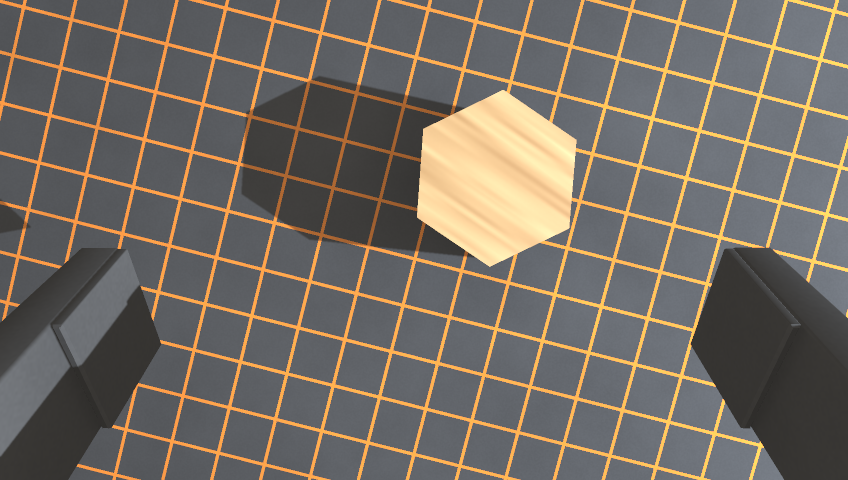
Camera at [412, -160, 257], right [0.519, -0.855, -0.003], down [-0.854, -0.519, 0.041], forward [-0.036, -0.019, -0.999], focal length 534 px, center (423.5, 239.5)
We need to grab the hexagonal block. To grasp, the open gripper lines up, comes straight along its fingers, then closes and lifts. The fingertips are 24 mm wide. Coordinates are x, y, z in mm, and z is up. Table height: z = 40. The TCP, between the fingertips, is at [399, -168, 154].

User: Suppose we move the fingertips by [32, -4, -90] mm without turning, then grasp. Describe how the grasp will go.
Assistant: It's held firmly, and lifts cleanly.
